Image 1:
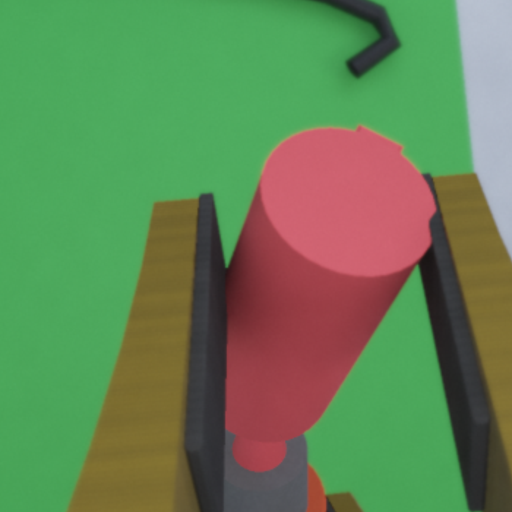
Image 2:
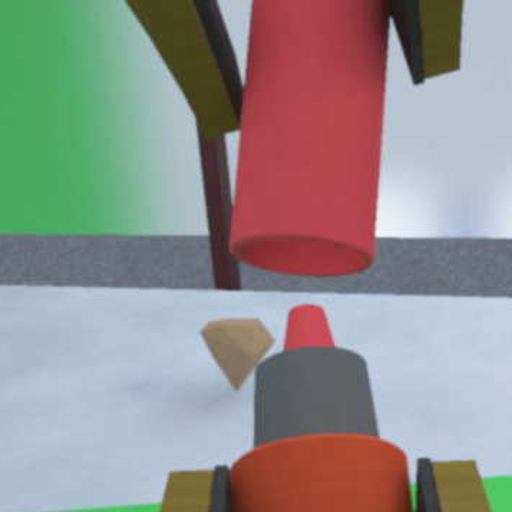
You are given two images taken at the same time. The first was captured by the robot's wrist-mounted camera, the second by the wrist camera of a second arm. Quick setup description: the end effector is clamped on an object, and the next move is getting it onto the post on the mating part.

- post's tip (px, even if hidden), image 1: (261, 411)
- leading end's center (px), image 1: (263, 374)
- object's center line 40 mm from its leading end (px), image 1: (347, 204)
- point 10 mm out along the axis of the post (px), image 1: (263, 364)
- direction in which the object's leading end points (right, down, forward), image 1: [-0.27, 0.64, 0.72]
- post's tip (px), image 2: (306, 312)
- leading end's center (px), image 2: (301, 258)
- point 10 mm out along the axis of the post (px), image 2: (300, 246)
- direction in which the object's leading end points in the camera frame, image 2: [-0.07, 0.99, -0.14]
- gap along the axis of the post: 8.1 mm
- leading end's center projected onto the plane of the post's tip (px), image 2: (306, 311)
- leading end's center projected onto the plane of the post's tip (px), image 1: (261, 413)
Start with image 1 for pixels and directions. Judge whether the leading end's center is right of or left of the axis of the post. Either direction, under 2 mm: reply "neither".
neither
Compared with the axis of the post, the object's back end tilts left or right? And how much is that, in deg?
right, 11°
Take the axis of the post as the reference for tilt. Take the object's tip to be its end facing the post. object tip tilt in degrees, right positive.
-11
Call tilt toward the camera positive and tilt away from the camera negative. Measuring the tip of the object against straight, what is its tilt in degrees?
-13°
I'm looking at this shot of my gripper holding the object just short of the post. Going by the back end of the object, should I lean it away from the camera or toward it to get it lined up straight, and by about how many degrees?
Away from the camera, 13°
